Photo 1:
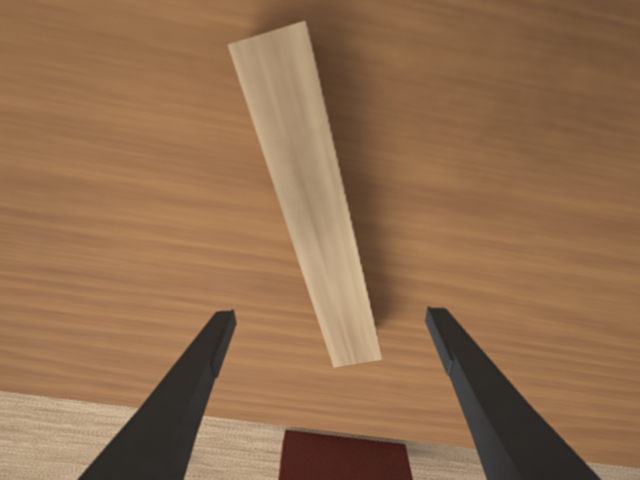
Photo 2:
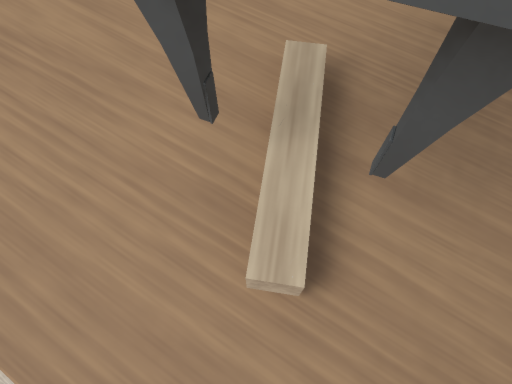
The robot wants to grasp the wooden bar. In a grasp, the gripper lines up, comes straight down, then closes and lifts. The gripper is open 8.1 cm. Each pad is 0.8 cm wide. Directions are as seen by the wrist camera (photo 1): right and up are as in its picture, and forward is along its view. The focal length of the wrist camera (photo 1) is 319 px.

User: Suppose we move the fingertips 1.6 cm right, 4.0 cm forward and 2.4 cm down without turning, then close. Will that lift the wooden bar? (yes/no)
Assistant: no

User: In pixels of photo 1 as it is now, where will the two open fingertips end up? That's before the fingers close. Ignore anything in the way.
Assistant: (282, 342) and (430, 340)

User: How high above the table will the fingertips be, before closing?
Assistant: 2.9 cm

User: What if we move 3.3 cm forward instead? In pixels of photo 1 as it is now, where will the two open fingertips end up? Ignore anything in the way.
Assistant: (252, 301) and (404, 299)

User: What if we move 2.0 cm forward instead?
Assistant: (246, 306) and (412, 304)
